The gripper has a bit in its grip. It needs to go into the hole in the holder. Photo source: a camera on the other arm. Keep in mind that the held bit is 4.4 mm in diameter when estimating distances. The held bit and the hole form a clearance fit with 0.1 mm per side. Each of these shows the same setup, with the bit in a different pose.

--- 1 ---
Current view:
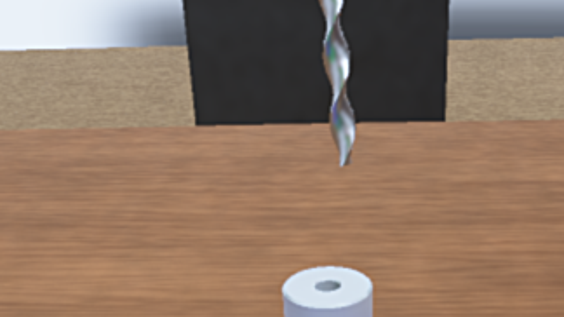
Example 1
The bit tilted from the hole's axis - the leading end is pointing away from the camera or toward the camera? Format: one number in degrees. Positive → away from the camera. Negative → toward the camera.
-10.2

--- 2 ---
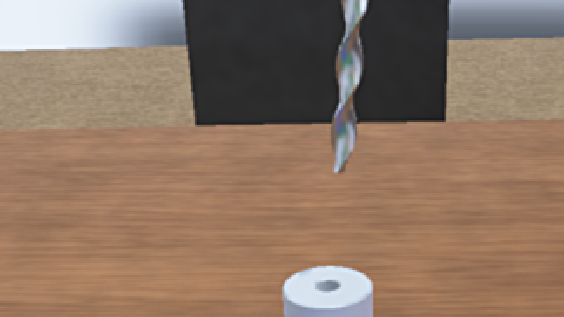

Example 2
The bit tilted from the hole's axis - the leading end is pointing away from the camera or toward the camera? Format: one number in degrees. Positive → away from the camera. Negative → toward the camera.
-6.7

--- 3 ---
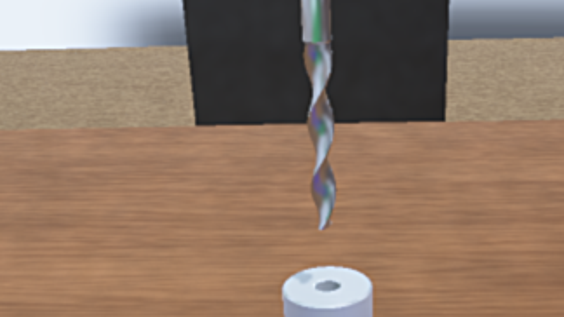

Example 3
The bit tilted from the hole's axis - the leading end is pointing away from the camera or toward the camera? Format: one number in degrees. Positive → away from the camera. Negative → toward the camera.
0.0

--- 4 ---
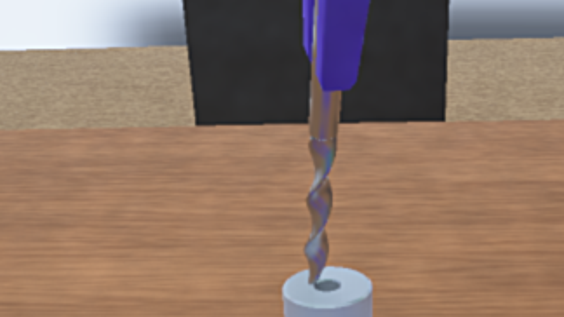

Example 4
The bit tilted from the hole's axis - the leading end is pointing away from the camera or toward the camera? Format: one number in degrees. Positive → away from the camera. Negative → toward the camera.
20.0

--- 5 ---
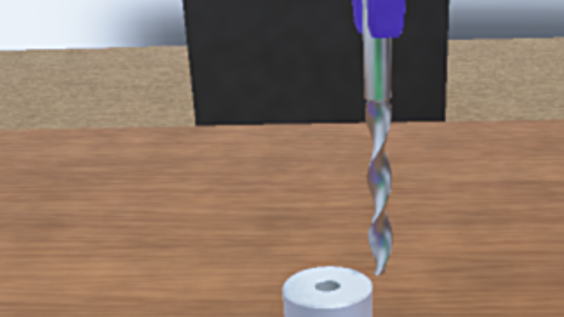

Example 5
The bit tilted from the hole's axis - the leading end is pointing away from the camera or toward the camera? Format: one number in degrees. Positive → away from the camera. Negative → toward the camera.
-2.1

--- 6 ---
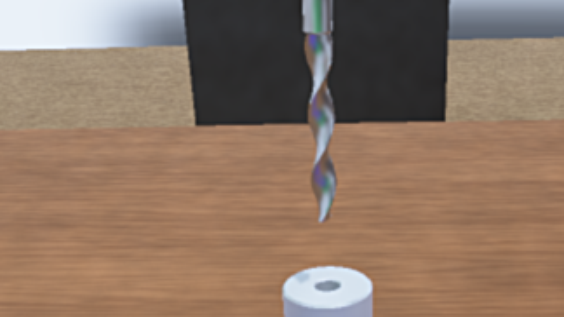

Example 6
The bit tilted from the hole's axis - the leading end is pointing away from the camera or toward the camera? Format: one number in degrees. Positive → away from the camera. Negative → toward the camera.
0.0

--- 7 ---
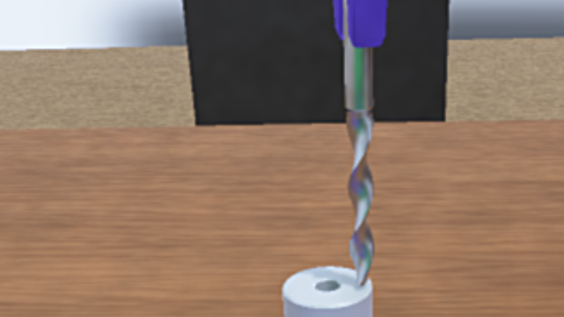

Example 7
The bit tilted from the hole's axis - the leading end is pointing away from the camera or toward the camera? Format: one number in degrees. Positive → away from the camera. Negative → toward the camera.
0.0

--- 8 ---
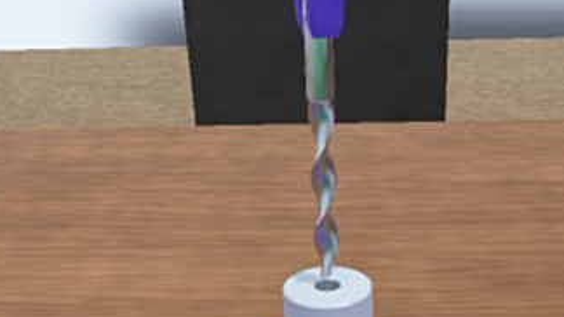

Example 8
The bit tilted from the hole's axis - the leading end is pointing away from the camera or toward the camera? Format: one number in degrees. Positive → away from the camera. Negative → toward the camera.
-0.1
